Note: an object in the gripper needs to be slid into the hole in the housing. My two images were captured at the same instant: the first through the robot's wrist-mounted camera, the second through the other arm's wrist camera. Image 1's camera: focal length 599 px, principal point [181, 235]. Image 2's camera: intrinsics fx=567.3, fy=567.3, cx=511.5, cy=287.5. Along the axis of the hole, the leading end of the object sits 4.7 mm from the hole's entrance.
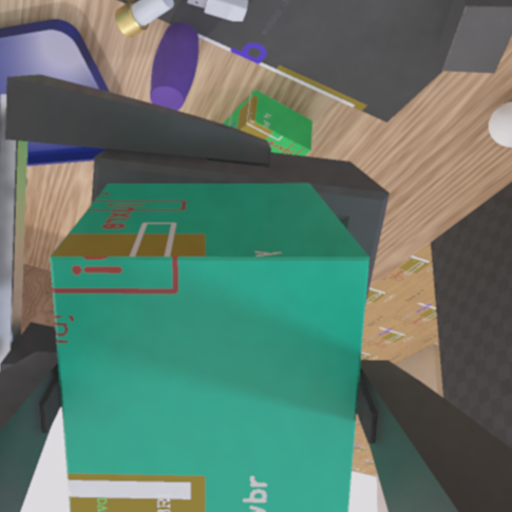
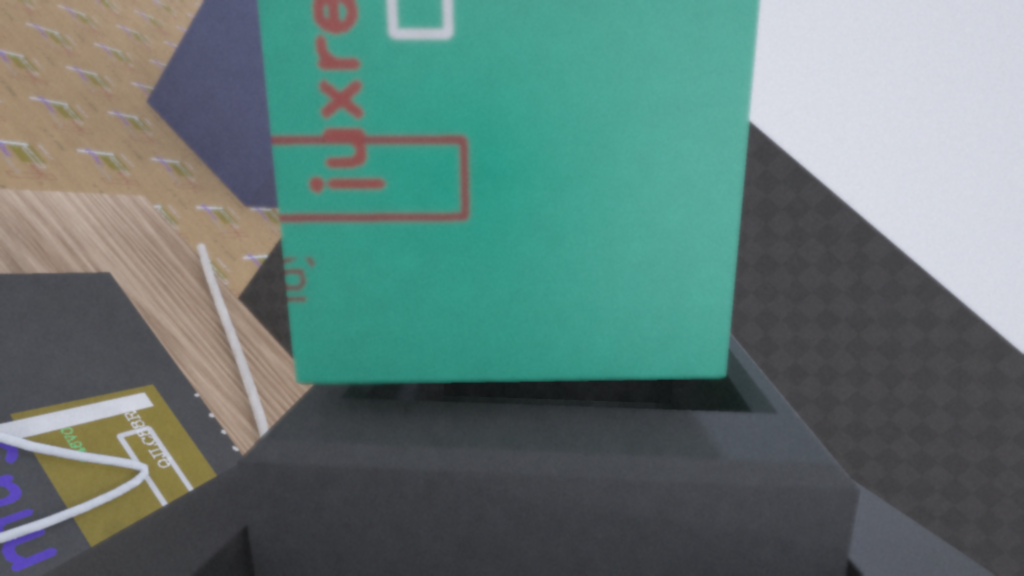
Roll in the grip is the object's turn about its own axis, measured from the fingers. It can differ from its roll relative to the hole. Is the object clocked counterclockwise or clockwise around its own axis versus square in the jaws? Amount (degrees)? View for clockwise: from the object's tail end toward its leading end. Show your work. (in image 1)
Across its leading end, its midline runs from [112, 277] to [304, 277]
Square in the fingers, that would run from [112, 277] to [304, 277]
So it's rolled about 0°
Final answer: 0°
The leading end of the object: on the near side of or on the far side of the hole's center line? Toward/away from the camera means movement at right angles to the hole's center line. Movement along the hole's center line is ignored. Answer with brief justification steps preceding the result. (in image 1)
Image 1: leading end at [207, 277], hole at [229, 301]
Image 2: leading end at [508, 320], hole at [555, 331]
Let g be the gap along the axis, d the offset away from image 1's camera, and s the offset to the right in image 1
s ≈ -6.6 mm
In image 1 it looks -6.9 mm out along the axis: 0.38 g + 0.92 d + 0.04 s = -6.9
In image 2 it looks 1.9 mm out along the axis: 0.94 g + 0.03 d + 0.34 s = 1.9
Solving: g = 4.7 mm, d = -9.2 mm
Final answer: Near side
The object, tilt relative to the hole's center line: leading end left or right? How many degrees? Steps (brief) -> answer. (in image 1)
Leading end at [207, 277]
50 mm back along its center line: [207, 359]
If it were straight, that would be at [201, 358]
The difference has a component of 6.5 px right
At about 4.66 px/mm, that's 6.5 / 4.66 = 1.4 mm
Its tail end leans asin(1.4 / 50) = 2° that way, so its leading end points left
Final answer: Left, 2°
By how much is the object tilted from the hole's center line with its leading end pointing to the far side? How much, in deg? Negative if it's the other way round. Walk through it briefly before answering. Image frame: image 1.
Leading end at [207, 277]
50 mm back along its center line: [207, 359]
If it were straight, that would be at [201, 358]
The difference has a component of 0.8 px to the far side
At about 4.2 px/mm, that's 0.8 / 4.2 = 0.2 mm
Its tail end leans asin(0.2 / 50) = 0° that way
Final answer: 0
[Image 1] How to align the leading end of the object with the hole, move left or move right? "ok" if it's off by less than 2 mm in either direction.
Right
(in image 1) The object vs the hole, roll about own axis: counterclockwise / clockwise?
Counterclockwise
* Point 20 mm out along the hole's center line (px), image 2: [556, 229]
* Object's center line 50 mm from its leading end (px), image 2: [506, 19]
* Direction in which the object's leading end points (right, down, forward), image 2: [0.00, 0.97, 0.24]
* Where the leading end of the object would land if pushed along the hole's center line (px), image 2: [508, 344]
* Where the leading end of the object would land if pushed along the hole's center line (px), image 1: [208, 272]
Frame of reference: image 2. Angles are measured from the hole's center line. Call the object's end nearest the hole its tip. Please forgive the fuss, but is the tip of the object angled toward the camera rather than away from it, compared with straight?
Yes
